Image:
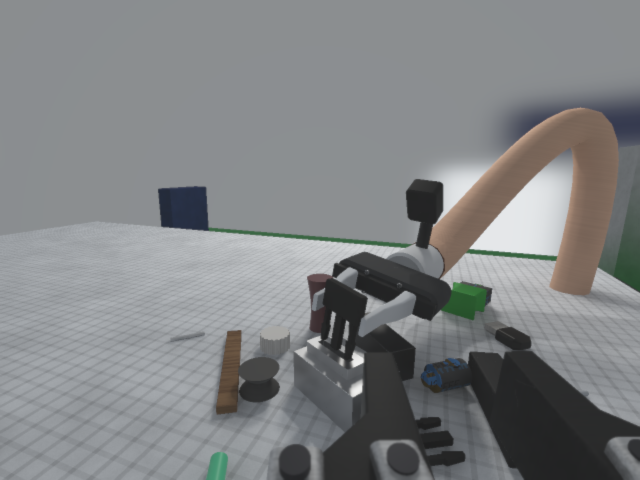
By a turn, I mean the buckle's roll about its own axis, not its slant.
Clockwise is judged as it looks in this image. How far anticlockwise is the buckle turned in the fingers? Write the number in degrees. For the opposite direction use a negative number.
-15
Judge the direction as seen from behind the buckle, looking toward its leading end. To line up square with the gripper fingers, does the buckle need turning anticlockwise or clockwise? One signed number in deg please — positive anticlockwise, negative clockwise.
15
